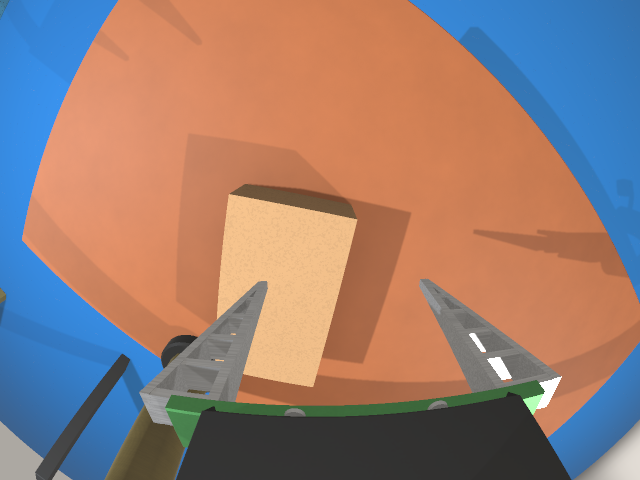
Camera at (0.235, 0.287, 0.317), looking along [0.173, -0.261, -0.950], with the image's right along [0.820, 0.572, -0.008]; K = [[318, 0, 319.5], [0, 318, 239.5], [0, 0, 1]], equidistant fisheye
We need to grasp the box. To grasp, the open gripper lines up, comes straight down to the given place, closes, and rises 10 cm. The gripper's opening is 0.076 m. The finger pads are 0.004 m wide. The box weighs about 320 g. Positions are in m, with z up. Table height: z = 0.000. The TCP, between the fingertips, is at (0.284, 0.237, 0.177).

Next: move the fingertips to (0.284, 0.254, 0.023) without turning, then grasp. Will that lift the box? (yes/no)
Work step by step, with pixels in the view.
Open fingertips: (304, 198) and (384, 197)
Their height above the table: 0.023 m
Way in: a finger hits the box at (297, 207).
Answer: no

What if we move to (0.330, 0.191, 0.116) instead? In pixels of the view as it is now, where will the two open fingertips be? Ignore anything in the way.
(301, 324) and (401, 322)

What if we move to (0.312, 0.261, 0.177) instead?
(342, 279) and (484, 274)
